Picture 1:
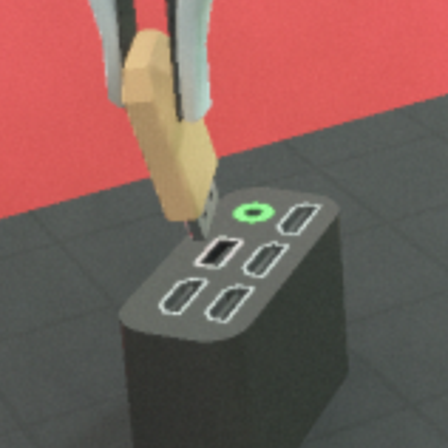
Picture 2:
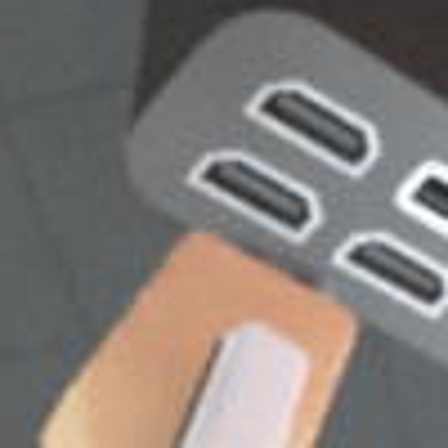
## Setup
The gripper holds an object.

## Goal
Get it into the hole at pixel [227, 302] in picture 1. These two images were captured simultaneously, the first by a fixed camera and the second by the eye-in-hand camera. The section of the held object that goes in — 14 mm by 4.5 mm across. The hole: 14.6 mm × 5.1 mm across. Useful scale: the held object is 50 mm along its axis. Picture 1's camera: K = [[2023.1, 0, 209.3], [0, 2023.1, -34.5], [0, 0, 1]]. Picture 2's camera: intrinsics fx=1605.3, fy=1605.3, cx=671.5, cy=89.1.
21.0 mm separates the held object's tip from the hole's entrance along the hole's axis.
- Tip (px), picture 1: [203, 219]
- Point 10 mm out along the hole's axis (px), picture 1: [224, 263]
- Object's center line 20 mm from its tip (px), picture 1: [179, 153]
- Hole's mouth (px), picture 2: [260, 192]
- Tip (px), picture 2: [278, 269]
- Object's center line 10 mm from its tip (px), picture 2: [257, 305]
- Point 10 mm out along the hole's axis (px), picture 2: [261, 239]
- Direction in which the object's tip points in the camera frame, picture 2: [-0.03, -0.27, 0.96]
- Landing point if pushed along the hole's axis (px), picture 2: [276, 166]
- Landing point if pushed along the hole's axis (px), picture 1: [210, 301]

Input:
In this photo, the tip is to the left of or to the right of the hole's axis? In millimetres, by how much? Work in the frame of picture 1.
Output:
3.9 mm left

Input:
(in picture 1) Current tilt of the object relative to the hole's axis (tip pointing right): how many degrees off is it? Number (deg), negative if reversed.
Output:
11

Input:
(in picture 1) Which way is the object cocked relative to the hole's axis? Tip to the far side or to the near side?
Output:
Far side

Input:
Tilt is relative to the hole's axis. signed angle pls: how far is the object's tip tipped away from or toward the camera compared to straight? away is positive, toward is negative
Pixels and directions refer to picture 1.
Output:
+15°

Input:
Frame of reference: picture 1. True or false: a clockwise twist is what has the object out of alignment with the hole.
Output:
False

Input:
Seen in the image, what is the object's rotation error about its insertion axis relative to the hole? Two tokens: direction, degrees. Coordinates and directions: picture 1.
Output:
anticlockwise 9

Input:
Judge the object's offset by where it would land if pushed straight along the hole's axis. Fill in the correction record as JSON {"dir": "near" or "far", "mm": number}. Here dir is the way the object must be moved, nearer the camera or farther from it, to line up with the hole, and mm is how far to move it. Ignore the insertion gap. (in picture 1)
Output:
{"dir": "near", "mm": 1.2}

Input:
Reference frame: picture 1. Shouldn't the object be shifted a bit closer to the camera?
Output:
Yes

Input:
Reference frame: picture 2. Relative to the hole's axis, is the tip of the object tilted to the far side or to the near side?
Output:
Far side
